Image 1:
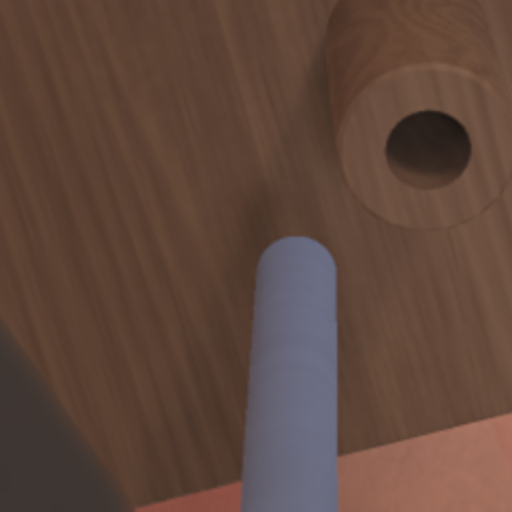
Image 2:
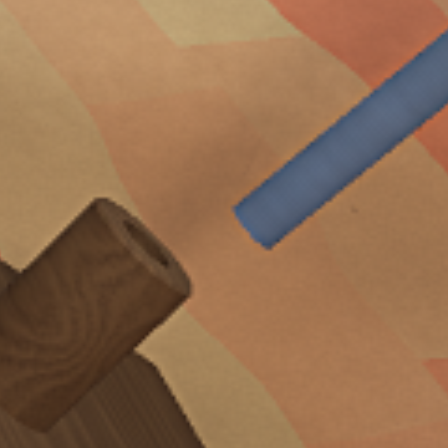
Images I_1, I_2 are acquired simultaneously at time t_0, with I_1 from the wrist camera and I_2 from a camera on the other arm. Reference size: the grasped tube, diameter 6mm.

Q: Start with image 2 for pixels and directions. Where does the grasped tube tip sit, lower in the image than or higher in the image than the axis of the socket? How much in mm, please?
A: 6.4 mm lower
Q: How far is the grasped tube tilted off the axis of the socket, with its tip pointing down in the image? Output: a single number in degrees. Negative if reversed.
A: -4
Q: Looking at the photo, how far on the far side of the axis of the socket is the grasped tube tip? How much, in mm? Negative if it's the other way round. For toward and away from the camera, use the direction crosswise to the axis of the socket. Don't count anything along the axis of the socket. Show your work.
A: Image 2: tip at (251, 228), socket at (146, 243)
Image 1: tip at (296, 273), socket at (428, 150)
Let g be the gap along the axis, d the offset away from image 2's camera, and s the offset downward in image 2
s ≈ 6.4 mm
In image 2 it looks 9.1 mm out along the axis: 0.98 g + 0.19 d = 9.1
In image 1 it looks 7.2 mm out along the axis: 0.43 g + 0.72 d - 0.55 s = 7.2
Solving: g = 7.2 mm, d = 10.6 mm
Answer: 10.6
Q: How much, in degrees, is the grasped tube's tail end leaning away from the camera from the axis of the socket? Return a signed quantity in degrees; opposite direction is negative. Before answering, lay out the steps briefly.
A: If it were straight, the grasped tube would be seen about 81° from end-on
It's seen about 79° from end-on
Its tail end leans 81 - 79 = 2° closer to the camera, so its tip points farther from the camera
Answer: -2
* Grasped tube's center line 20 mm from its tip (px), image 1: (292, 398)
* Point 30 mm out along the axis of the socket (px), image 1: (466, 346)
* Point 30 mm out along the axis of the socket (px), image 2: (360, 39)
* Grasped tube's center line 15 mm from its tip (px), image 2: (361, 137)
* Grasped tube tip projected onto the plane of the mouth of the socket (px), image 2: (202, 274)
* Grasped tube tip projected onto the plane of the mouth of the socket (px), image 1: (293, 229)
